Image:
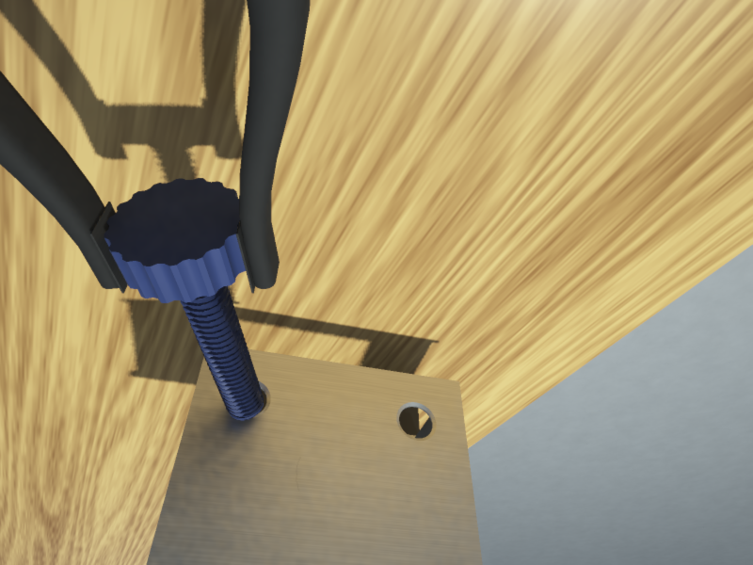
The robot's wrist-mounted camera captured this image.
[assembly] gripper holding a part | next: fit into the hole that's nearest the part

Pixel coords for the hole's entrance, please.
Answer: (248, 398)
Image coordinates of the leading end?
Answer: (245, 404)
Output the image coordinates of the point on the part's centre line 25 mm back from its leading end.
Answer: (233, 372)
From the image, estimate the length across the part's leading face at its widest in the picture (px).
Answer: 35
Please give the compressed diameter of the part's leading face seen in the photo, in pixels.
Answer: 28
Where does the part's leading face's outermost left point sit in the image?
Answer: (229, 404)
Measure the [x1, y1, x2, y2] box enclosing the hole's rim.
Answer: [228, 381, 267, 415]
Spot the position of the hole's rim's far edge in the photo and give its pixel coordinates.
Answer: (250, 382)
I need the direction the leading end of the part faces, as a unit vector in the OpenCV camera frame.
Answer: [0.00, 0.68, 0.73]
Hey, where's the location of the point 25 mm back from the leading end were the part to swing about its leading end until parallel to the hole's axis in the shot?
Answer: (251, 373)
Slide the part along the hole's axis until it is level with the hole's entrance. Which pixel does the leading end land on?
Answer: (245, 408)
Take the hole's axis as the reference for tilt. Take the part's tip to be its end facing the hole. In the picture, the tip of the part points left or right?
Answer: right
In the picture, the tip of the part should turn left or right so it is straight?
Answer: left
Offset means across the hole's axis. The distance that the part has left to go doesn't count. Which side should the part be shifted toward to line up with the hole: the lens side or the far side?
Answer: the far side
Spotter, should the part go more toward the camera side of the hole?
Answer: No
